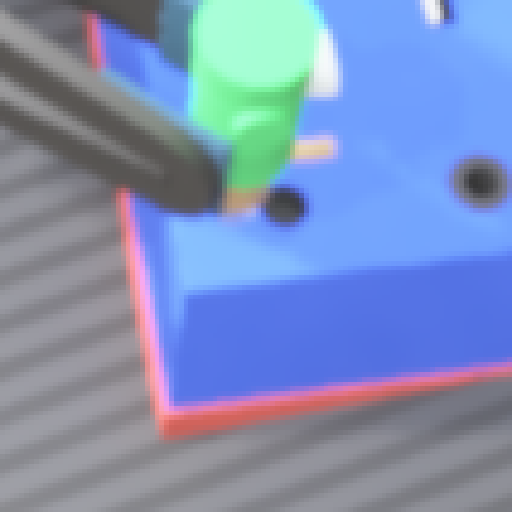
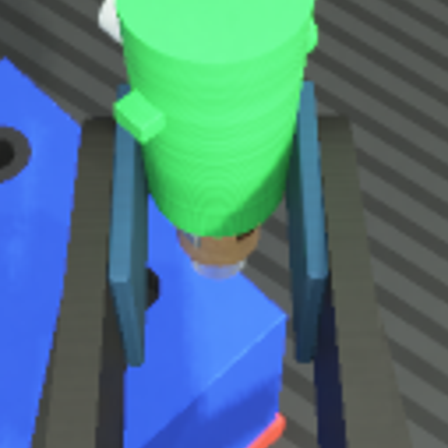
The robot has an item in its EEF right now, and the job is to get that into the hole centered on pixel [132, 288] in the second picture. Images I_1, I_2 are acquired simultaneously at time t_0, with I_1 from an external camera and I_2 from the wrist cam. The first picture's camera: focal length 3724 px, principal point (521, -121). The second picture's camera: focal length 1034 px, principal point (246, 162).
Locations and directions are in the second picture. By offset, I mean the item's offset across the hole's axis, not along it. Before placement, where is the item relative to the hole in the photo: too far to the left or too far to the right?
It's too far to the right.
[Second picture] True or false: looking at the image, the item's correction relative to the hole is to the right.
False
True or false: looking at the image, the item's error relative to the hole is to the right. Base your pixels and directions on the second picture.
True
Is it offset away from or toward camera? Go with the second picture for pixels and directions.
Toward
